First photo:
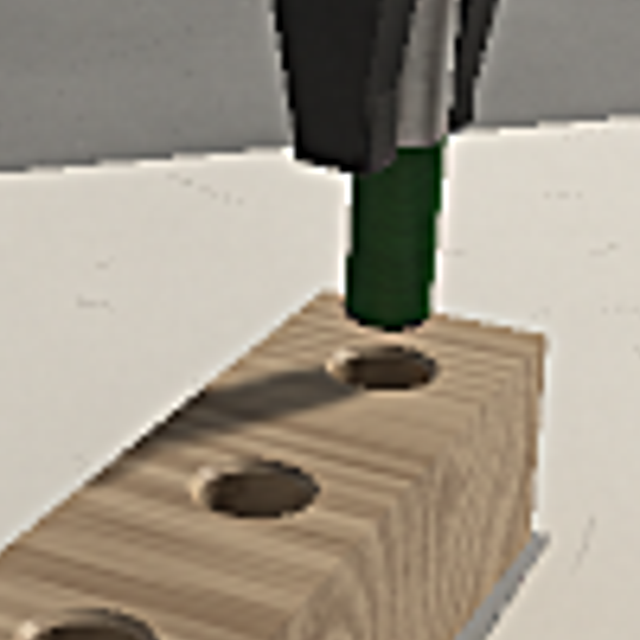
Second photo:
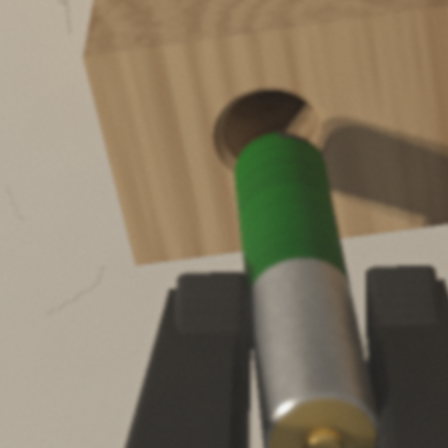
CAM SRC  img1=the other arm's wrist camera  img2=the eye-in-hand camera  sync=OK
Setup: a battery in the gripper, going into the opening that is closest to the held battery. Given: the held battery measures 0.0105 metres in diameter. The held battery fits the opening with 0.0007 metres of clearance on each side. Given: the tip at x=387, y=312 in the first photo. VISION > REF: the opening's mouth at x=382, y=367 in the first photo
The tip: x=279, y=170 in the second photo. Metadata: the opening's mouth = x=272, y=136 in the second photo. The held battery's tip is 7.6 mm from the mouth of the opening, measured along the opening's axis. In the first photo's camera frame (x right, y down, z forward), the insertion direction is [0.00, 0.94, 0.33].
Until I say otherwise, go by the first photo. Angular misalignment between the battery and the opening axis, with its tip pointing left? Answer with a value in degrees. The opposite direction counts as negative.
1

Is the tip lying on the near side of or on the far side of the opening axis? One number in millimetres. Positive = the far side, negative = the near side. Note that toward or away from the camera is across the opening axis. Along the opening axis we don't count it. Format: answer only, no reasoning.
-1.1

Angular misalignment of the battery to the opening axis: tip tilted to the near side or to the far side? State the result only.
Far side

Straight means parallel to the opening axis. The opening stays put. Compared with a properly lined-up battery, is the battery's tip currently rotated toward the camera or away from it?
The tip is rotated 6° away from the camera.

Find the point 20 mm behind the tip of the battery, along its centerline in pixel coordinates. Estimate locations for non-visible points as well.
x=398, y=161

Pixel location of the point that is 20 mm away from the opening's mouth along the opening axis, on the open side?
x=390, y=213

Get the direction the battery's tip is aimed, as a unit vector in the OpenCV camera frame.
[-0.01, 0.90, 0.43]

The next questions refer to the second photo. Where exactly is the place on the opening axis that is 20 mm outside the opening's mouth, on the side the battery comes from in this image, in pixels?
x=272, y=246

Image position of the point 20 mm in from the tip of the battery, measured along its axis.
x=296, y=277

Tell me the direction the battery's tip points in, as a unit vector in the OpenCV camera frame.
[-0.10, -0.39, 0.92]

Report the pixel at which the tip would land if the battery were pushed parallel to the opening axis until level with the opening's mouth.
x=279, y=131

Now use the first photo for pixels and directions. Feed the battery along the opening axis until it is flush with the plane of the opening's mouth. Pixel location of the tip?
x=383, y=370

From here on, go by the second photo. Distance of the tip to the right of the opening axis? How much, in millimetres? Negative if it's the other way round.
0.8

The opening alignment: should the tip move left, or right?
Left
